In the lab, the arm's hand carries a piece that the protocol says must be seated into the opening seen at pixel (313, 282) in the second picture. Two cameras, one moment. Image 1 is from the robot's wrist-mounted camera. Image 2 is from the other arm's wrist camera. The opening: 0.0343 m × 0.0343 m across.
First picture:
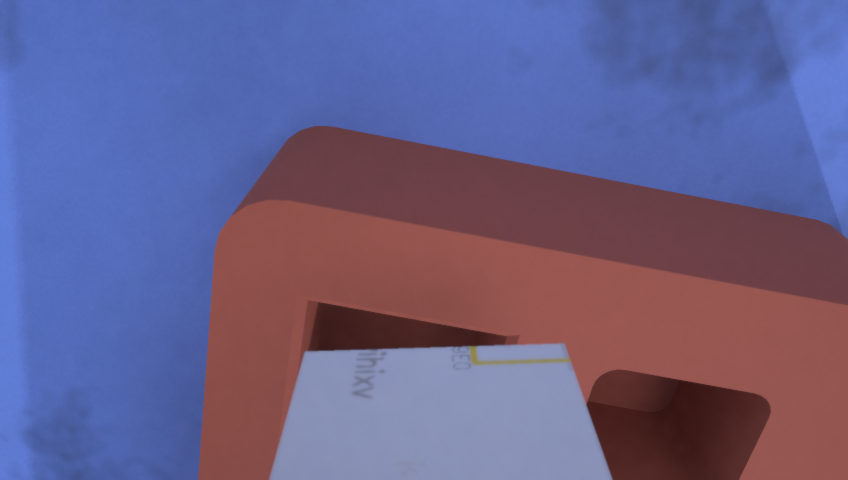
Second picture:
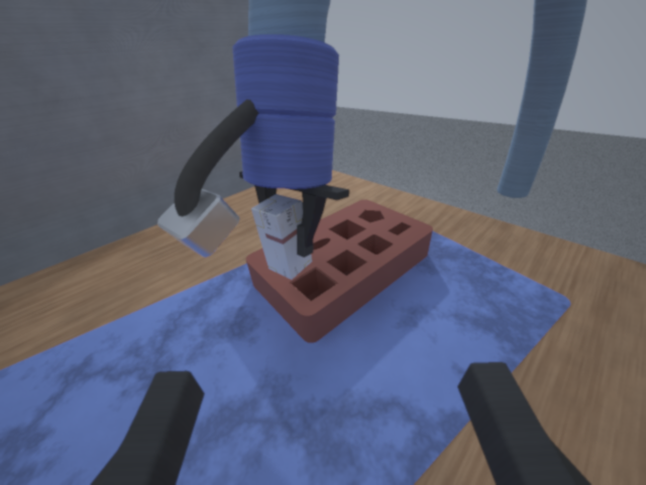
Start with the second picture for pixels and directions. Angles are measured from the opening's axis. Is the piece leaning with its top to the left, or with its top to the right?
Top to the left
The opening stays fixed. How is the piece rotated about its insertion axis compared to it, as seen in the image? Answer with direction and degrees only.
counterclockwise 13 degrees
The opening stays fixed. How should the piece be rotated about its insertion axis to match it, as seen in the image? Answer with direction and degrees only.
clockwise 13 degrees
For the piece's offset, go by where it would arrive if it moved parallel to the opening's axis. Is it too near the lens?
Yes
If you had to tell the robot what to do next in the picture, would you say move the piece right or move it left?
I'd say move it right.
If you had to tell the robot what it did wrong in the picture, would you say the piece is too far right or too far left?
I'd say it's too far left.
